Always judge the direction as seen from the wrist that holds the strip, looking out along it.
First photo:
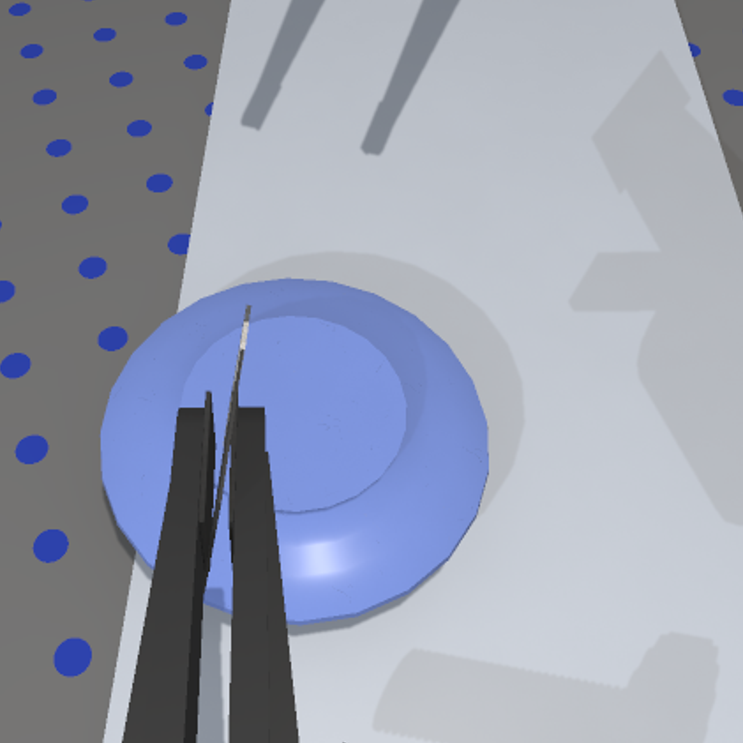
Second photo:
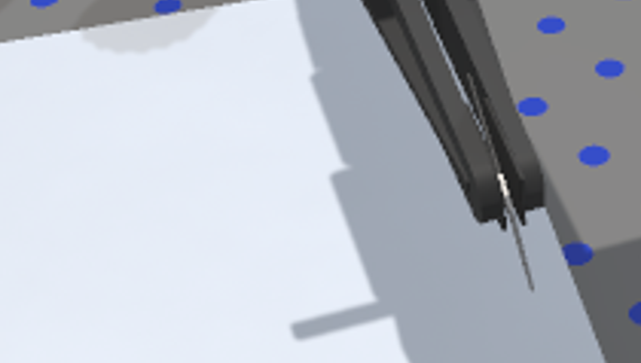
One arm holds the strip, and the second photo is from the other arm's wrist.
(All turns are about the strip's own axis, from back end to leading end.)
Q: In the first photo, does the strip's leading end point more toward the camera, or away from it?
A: Away

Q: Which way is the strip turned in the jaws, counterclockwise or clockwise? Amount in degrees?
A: Clockwise, 9°
